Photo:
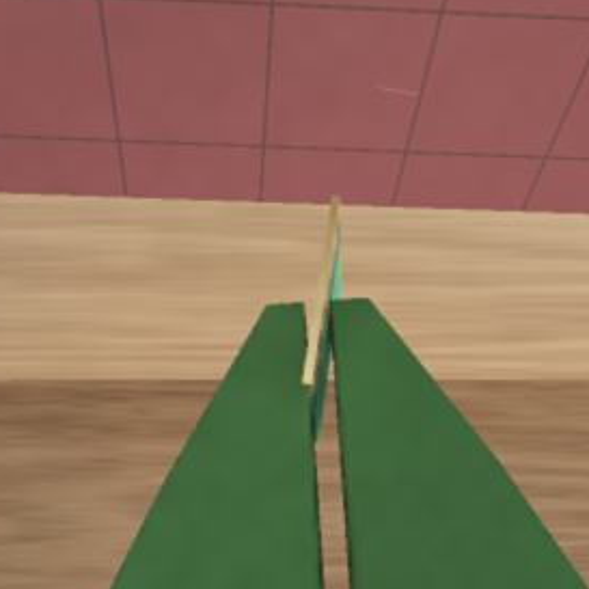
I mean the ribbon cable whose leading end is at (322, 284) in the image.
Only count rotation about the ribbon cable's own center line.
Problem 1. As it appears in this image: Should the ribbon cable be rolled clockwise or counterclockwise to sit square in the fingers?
Counterclockwise
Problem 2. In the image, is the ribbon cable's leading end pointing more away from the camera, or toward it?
Toward
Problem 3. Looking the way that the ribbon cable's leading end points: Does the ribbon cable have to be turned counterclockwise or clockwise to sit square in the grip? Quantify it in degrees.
Clockwise, 11°
